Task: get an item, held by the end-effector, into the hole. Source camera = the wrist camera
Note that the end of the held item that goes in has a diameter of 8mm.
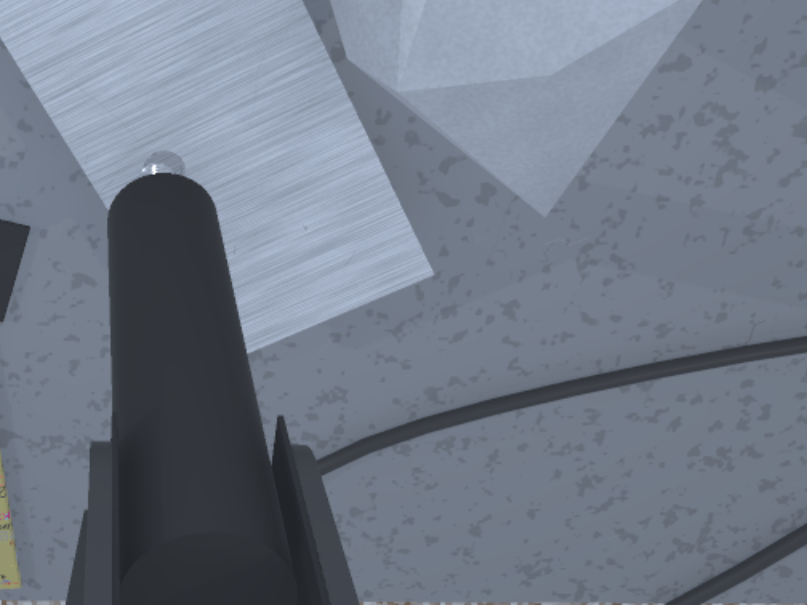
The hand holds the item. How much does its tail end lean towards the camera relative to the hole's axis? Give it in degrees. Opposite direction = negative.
+2

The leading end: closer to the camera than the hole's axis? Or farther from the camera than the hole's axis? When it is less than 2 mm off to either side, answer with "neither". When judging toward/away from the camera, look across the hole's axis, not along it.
neither

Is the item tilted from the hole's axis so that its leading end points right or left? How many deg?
1° left

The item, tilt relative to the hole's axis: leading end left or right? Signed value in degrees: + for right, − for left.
-1

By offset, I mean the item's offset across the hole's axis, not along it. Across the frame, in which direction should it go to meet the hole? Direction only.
right

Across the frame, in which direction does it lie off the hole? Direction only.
left

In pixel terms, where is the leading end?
x=157, y=177

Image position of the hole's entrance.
x=164, y=169

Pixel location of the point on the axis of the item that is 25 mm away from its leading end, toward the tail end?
x=164, y=238

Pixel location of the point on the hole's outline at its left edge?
x=145, y=171

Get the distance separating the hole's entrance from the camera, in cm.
19.4 cm

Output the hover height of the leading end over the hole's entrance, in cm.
0.29

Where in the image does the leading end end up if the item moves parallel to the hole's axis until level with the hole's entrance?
x=156, y=170

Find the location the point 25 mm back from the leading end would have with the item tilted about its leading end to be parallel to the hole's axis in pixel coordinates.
x=163, y=242

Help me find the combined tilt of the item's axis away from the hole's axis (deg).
2
